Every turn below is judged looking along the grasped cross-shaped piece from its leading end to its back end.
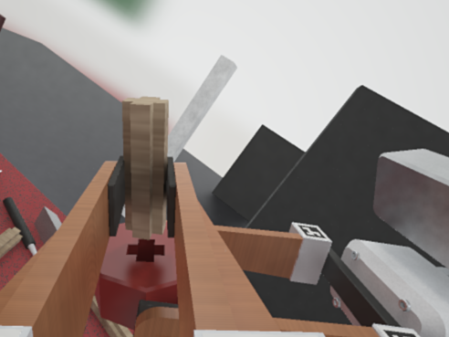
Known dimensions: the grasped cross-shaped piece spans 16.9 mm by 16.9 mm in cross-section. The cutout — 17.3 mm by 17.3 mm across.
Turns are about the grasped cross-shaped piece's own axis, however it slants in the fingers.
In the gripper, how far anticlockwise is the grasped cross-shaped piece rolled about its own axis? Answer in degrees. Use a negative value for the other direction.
12
